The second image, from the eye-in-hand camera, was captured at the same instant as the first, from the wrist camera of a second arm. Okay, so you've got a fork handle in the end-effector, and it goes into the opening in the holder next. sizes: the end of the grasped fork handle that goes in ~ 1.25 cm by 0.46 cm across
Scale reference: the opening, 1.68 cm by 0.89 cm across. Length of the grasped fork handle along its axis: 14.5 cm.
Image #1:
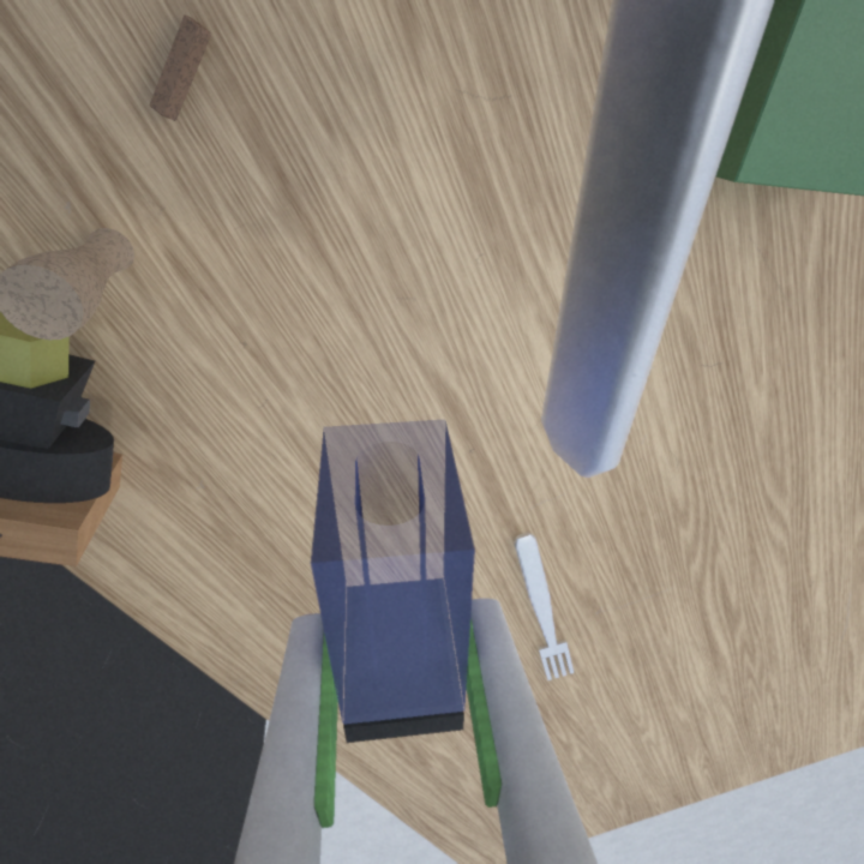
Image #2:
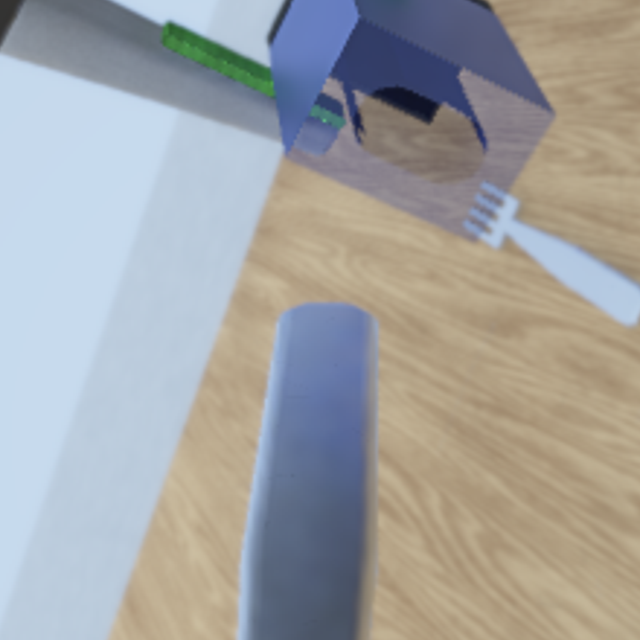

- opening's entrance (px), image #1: [388, 479]
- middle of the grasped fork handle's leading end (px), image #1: [573, 458]
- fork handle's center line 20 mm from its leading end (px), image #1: [603, 336]
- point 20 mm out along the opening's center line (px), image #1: [379, 341]
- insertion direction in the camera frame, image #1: [0.00, 0.81, 0.58]
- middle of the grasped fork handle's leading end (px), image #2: [328, 312]
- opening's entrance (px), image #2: [421, 137]
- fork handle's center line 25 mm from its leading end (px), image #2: [321, 408]
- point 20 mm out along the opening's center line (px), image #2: [449, 214]
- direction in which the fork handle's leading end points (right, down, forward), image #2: [0.02, -0.50, 0.86]
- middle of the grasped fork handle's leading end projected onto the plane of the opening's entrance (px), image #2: [328, 310]
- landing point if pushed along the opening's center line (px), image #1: [572, 462]
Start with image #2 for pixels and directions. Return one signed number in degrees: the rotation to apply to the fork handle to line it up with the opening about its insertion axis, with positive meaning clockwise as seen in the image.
26
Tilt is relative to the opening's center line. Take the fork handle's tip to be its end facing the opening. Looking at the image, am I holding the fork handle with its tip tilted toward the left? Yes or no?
No
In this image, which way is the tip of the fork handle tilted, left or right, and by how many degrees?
Right, 5 degrees
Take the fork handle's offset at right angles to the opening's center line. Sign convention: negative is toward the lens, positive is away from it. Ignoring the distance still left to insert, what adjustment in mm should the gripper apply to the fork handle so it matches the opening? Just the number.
-19
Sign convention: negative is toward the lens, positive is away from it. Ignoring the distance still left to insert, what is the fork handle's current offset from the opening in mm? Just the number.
19
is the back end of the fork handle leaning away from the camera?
no
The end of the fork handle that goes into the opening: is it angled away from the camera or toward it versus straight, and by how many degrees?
Away from the camera, 7°
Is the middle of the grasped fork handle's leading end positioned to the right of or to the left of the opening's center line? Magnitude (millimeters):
16 mm left
